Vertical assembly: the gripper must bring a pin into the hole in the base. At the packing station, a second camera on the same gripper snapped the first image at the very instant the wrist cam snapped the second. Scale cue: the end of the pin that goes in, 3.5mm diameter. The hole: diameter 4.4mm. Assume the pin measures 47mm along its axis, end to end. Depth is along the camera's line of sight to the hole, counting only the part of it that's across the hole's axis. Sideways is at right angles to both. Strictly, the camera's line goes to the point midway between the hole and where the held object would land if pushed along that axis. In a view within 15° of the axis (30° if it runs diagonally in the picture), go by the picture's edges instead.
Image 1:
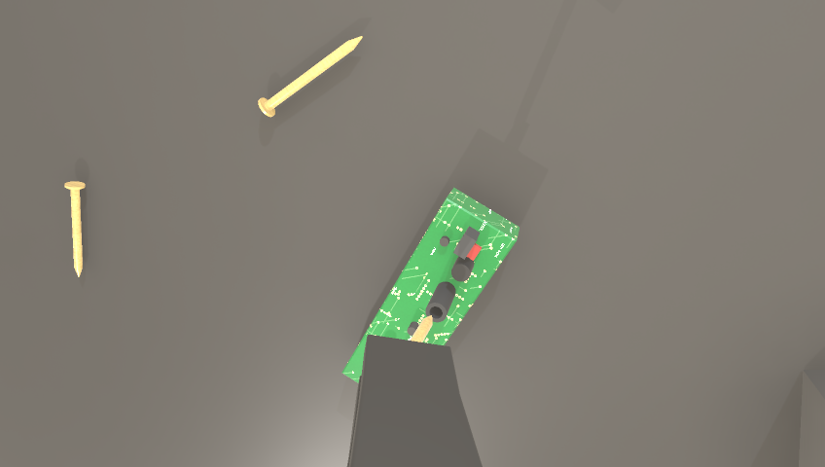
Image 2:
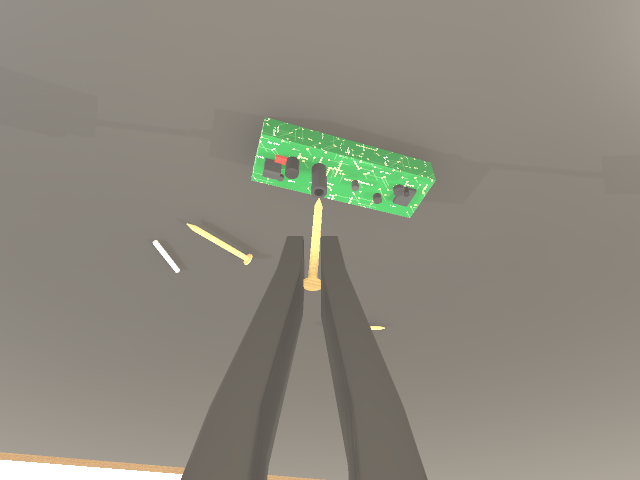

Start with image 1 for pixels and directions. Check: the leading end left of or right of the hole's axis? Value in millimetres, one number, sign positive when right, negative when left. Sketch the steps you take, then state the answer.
Leading end at (431, 316), hole at (436, 312)
Gap along the axis ≈ 2.9 mm
Pushed straight in, it lands at (433, 311)
Its miss has a component of 2.8 px left
Scale that way ≈ 3.04 px/mm
Offset = 2.8 / 3.04 = 0.9 mm
Answer: -0.9

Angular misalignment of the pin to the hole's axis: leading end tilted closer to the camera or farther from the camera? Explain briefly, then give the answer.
If it were straight, the pin would be seen about 31° from end-on
It's seen about 28° from end-on
Its tail end leans 31 - 28 = 3° closer to the camera, so its leading end points farther from the camera
Answer: Farther

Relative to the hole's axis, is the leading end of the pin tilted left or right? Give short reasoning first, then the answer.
Leading end at (431, 316)
10 mm back along its center line: (423, 329)
If it were straight, that would be at (424, 331)
The difference has a component of 1.5 px left
At about 3.25 px/mm, that's 1.5 / 3.25 = 0.5 mm
Its tail end leans asin(0.5 / 10) = 3° that way, so its leading end points right
Answer: Right
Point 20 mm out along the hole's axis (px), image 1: (421, 343)
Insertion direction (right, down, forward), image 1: [0.26, -0.31, 0.91]
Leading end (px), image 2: (319, 198)
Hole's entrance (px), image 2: (319, 192)
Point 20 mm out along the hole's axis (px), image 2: (318, 224)
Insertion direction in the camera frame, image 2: [0.00, -0.74, 0.67]
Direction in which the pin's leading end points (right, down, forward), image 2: [0.05, -0.77, 0.64]
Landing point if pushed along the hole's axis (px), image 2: (319, 194)
